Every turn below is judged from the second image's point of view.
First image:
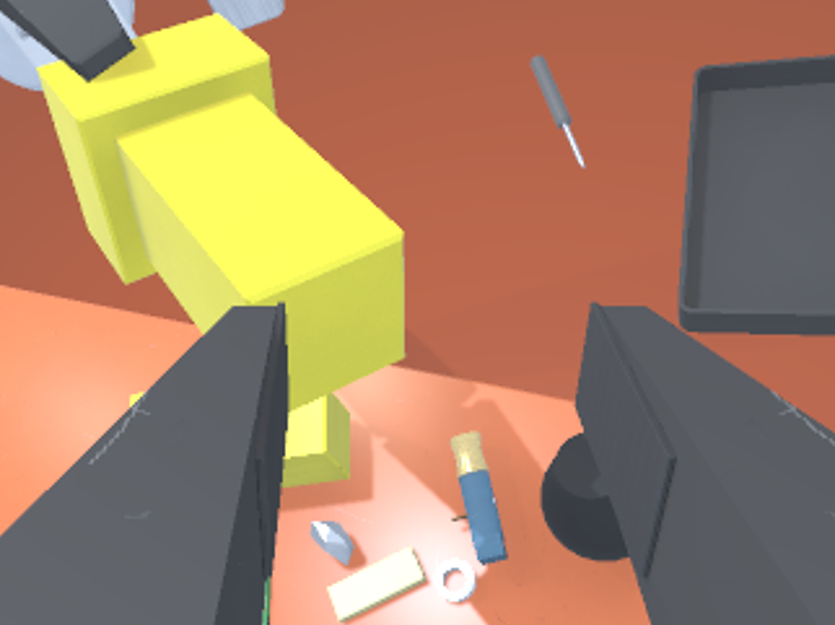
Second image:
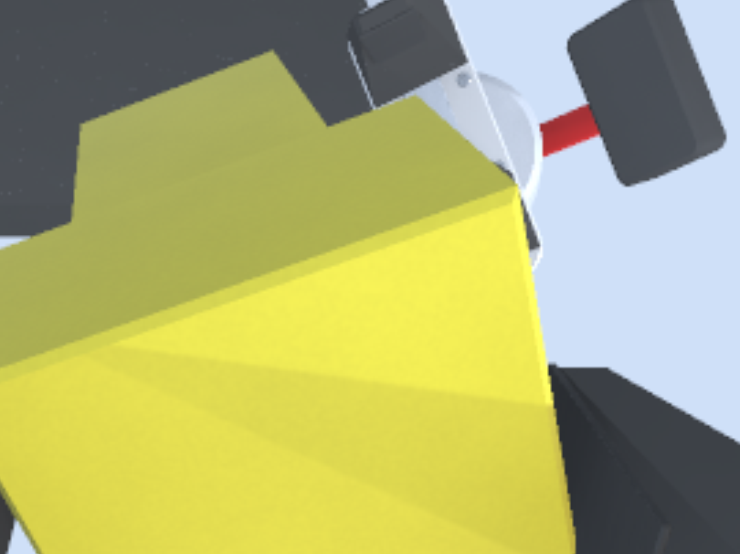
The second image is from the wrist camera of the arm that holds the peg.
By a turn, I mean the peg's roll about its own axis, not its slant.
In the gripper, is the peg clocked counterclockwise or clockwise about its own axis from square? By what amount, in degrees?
counterclockwise, 19 degrees
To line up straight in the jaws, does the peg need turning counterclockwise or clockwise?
clockwise
